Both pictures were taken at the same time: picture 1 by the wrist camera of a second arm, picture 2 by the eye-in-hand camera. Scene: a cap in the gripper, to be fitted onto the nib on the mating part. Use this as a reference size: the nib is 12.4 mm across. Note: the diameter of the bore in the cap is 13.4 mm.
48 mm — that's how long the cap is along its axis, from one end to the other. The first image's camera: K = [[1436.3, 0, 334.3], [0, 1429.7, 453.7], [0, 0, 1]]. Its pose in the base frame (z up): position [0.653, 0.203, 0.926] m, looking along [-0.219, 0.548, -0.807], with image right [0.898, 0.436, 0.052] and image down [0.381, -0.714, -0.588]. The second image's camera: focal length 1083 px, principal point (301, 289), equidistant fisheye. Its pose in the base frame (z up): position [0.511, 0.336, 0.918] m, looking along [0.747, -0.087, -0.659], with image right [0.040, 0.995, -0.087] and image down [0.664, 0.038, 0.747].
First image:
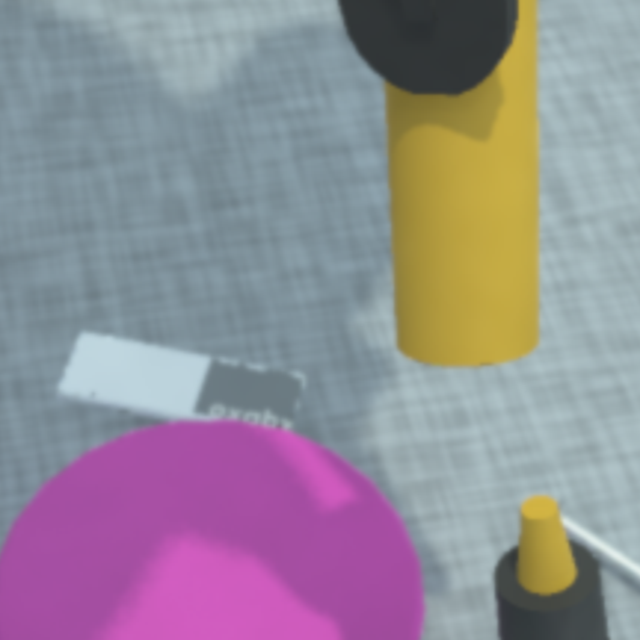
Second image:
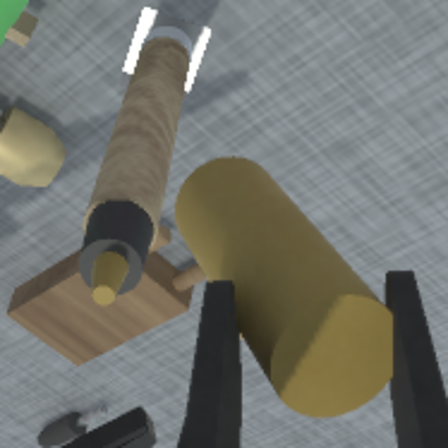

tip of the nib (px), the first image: (539, 507)
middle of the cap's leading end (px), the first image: (467, 344)
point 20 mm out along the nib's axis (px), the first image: (521, 349)
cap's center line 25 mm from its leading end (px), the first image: (462, 126)
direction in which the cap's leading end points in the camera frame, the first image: [0.06, 0.92, 0.39]
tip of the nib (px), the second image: (103, 295)
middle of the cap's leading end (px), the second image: (225, 206)
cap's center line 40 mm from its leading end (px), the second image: (314, 327)
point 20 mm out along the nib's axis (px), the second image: (87, 364)
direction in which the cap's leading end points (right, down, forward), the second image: [-0.33, -0.44, 0.84]
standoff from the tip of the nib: 2.6 mm
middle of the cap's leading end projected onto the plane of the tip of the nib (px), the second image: (226, 198)
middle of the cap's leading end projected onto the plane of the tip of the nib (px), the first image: (470, 362)

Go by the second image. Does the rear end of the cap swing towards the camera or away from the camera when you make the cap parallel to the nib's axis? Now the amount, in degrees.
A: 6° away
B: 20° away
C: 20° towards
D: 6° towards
A

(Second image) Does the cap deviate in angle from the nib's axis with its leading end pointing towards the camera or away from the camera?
away

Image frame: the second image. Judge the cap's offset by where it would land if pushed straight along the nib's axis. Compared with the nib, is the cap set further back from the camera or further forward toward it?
Further forward

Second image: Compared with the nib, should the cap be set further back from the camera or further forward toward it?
Further back

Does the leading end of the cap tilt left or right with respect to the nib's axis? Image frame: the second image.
left

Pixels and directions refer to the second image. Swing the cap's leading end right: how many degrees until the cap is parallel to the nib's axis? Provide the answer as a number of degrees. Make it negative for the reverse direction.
17
